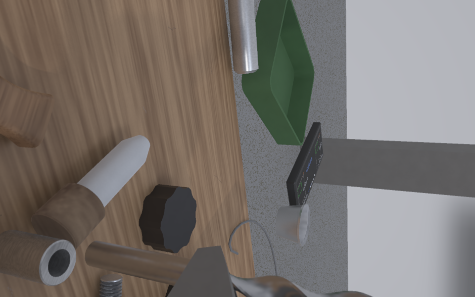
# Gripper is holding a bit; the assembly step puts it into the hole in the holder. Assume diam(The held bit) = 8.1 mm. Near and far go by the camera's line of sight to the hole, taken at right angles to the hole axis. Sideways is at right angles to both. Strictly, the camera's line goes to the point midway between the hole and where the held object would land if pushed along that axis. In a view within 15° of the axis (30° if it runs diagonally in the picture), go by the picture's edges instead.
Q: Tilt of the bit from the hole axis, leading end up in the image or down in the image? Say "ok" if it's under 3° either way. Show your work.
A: Leading end at [92, 253]
50 mm back along its center line: [233, 283]
If it were straight, that would be at [233, 282]
The difference has a component of 0.2 px down in the image
At about 3.9 px/mm, that's 0.2 / 3.9 = 0.1 mm
Its back end leans asin(0.1 / 50) = 0° that way
So: ok

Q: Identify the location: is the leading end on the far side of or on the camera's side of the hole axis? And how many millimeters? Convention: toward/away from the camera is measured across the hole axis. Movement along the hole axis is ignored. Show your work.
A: Leading end at [92, 253], hole at [59, 262]
Gap along the axis ≈ 8.8 mm
Pushed straight in, it lands at [72, 248]
Its miss has a component of 7.5 px away from the camera
Scale that way ≈ 2.28 px/mm
Offset = 7.5 / 2.28 = 3.3 mm
So: Far side, 3.3 mm

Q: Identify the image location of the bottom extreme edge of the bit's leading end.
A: [89, 263]

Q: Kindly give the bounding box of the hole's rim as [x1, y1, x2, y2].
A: [47, 249, 70, 277]

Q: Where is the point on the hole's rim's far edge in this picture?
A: [69, 264]

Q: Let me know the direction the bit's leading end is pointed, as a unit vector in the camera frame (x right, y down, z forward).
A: [-0.91, -0.05, 0.41]

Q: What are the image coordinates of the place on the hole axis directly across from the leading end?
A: [80, 267]
